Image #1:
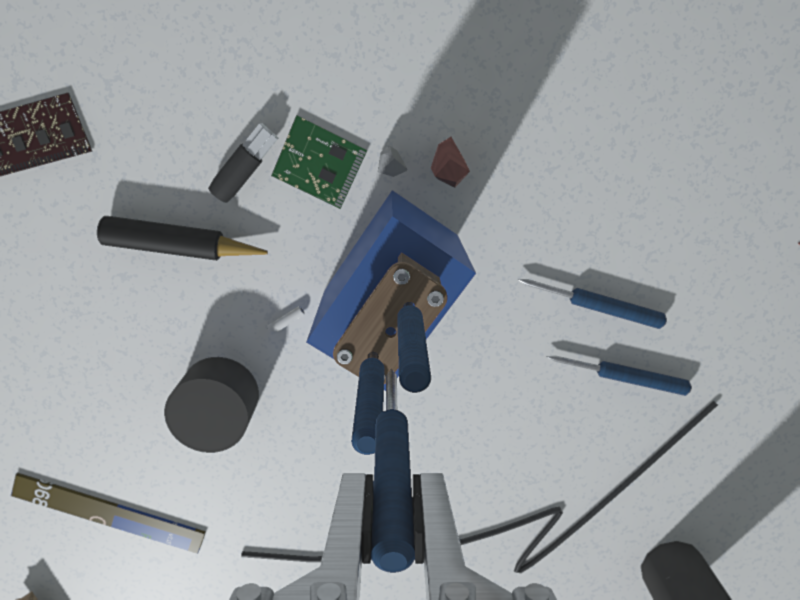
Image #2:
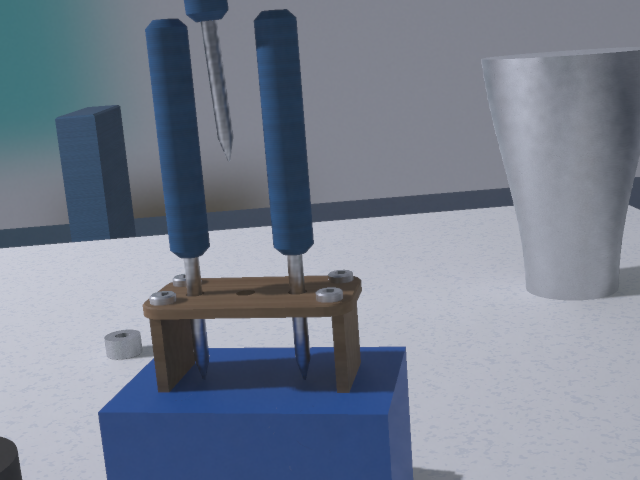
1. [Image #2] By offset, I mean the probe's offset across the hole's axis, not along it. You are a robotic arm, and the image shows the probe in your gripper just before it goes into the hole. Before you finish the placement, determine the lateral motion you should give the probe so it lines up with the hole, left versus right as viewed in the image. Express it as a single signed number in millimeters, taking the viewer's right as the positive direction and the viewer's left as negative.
+1 mm
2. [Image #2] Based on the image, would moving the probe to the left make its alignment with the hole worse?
Yes
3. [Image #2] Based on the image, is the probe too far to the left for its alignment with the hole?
Yes
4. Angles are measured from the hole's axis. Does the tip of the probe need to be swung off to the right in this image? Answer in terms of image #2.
No.
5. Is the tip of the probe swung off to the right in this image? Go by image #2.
Yes.
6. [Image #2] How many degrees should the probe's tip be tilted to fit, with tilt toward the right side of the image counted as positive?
-2.7°
